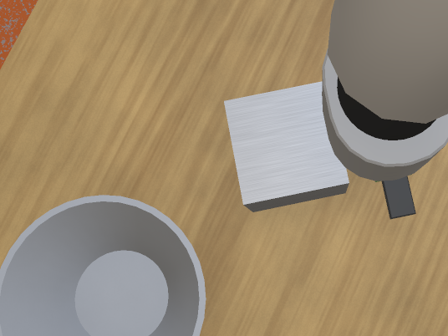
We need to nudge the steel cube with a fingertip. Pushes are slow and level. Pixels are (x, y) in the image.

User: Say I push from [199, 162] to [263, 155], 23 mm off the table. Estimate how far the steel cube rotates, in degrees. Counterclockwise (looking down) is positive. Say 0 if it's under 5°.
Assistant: 0
